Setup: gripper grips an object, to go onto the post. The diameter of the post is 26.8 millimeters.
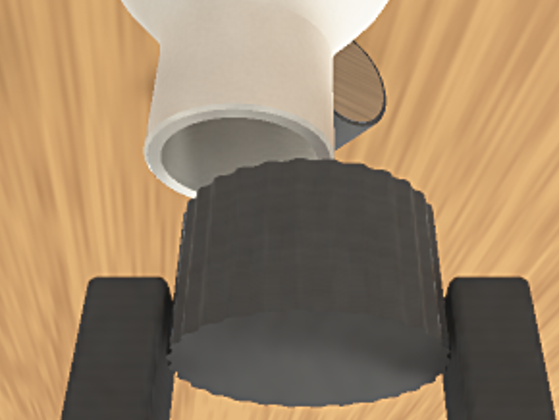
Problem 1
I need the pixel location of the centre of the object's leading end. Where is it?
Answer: (308, 224)
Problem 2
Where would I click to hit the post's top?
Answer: (239, 161)
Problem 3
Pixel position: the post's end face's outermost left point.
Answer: (147, 159)
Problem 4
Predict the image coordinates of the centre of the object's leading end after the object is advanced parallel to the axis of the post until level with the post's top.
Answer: (308, 159)
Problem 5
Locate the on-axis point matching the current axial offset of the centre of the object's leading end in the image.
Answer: (234, 225)
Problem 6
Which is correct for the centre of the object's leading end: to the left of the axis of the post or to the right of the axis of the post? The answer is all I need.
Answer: right
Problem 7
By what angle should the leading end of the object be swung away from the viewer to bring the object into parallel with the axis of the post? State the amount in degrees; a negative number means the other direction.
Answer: 0
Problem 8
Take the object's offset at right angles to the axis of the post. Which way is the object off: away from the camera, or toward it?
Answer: toward
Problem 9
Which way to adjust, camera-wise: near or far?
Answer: Far.
